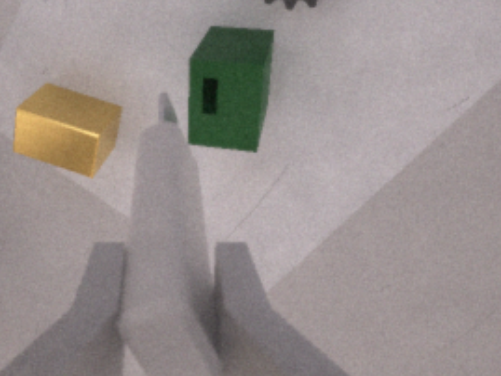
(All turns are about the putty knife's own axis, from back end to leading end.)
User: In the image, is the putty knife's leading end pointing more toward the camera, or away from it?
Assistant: Away
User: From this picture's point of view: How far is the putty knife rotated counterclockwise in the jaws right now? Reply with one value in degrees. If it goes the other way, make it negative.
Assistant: 24
